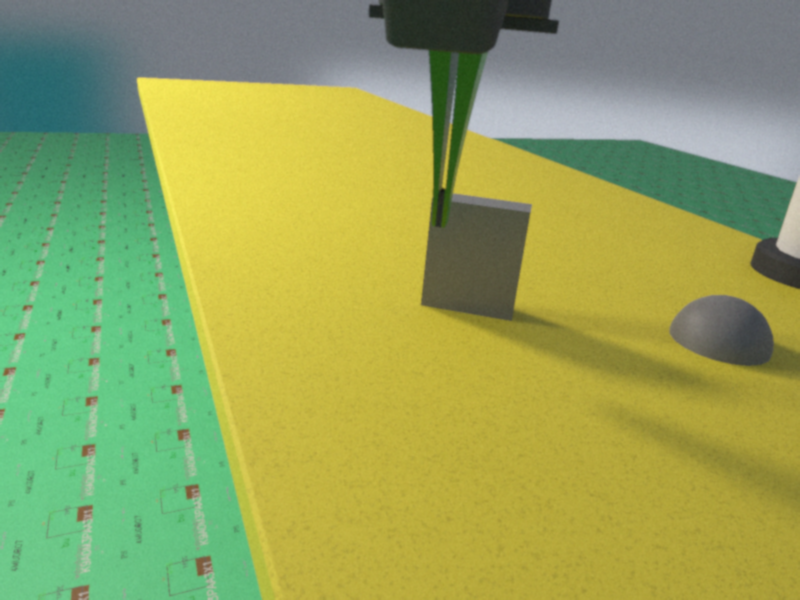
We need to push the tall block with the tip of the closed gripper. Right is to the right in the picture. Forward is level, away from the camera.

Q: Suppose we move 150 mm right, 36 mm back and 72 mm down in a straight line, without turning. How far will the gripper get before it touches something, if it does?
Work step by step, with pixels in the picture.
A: Path of the gripper's tip: [439, 225] to [698, 390]
Height above the table: 67 mm to -6 mm
After 157 mm, a finger hits the table at [678, 381].
Answer: About 157 mm
